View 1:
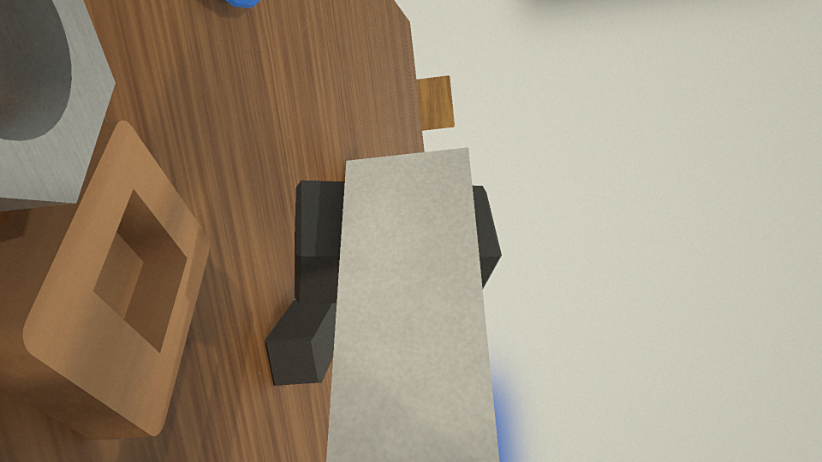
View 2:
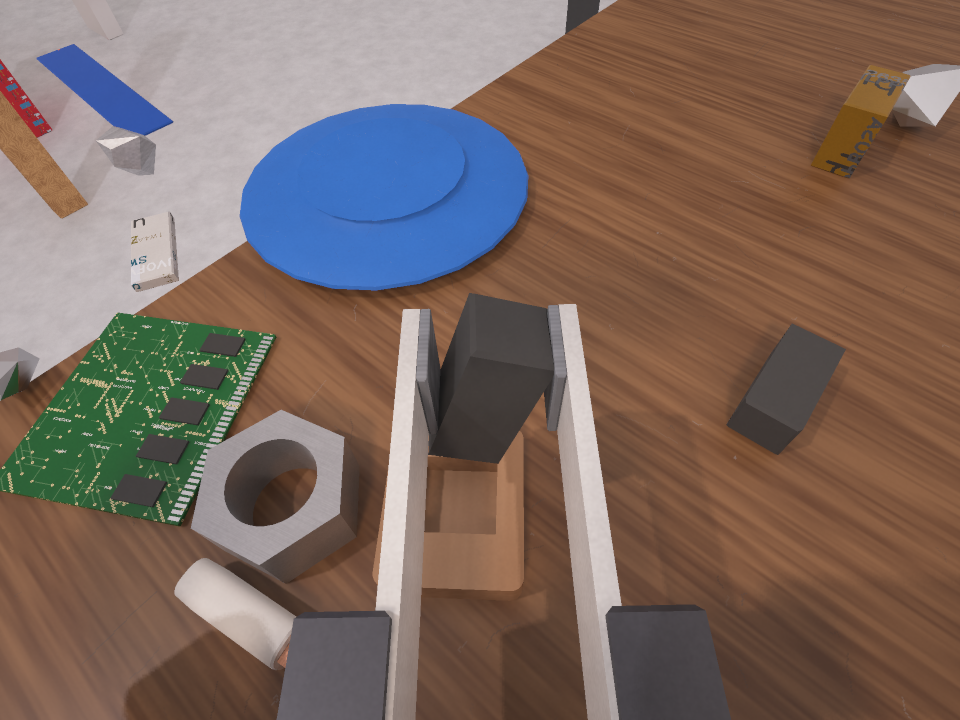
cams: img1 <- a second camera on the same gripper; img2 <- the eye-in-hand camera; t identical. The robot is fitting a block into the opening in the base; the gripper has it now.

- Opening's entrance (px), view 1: (146, 272)
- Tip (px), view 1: (295, 243)
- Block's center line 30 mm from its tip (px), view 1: (447, 244)
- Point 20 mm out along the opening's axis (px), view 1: (250, 262)
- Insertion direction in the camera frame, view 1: [-0.99, 0.09, 0.11]
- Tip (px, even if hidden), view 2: (462, 430)
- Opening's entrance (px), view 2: (457, 493)
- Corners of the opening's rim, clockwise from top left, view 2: (422, 456), (497, 458), (495, 534), (413, 531)
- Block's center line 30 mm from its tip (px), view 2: (500, 352)
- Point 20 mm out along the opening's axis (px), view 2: (451, 464)
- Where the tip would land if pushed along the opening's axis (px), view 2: (468, 474)
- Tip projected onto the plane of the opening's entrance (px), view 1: (162, 255)

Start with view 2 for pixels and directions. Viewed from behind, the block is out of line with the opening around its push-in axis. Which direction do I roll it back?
Clockwise

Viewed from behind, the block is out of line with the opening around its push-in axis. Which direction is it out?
Counterclockwise

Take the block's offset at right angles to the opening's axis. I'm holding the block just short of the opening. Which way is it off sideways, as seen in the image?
Right.

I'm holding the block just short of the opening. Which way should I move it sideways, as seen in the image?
Left.

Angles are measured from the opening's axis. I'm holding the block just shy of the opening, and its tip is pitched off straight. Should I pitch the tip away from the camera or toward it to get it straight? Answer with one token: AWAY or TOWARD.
AWAY

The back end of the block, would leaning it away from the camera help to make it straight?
No

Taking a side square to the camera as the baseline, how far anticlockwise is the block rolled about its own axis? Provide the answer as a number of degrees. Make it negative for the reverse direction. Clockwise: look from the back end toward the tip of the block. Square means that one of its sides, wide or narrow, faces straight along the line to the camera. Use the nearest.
22

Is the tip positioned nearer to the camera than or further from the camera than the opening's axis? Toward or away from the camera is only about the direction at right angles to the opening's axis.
Further

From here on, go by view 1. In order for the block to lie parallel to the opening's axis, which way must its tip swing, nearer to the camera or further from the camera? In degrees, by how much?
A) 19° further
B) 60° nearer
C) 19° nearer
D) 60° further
A

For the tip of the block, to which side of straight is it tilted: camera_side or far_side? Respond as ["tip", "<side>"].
["tip", "camera_side"]
